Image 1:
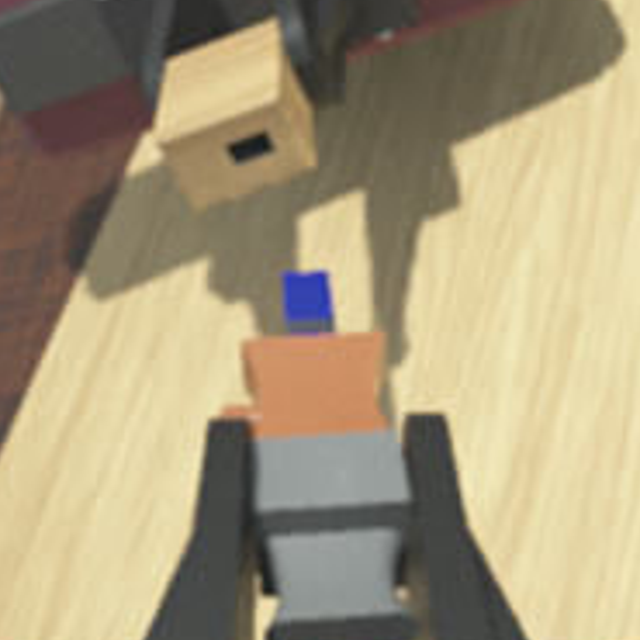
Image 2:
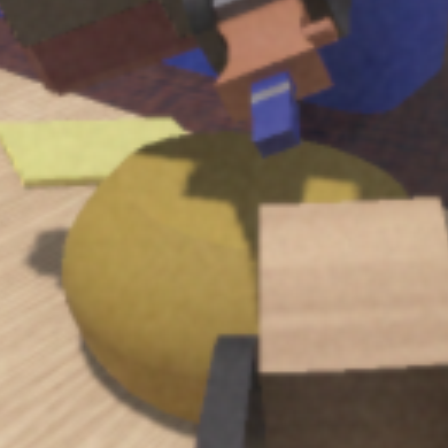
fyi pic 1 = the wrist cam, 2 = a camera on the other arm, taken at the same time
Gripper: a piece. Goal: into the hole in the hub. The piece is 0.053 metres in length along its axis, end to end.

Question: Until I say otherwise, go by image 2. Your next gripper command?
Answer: Roll the piece 21° anticlockwise, as seen from its back end. Shift the piece 5.5 mm to the right and 5.0 mm nearer to the camera. Then guide it straight in.
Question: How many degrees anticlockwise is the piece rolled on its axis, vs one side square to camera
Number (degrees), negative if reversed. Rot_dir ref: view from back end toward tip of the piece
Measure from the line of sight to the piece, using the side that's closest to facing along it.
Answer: -20
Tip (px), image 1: (306, 280)
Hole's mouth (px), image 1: (250, 148)
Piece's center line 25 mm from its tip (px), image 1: (319, 420)
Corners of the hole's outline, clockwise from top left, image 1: (225, 145), (265, 130), (276, 151), (235, 165)
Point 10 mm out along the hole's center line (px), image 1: (249, 185)
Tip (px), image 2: (277, 143)
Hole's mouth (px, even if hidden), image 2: (326, 245)
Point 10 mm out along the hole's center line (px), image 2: (323, 192)
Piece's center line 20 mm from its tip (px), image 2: (272, 68)
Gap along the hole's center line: 28.2 mm
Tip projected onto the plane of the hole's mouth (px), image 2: (278, 281)
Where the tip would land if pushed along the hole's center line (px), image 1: (300, 162)
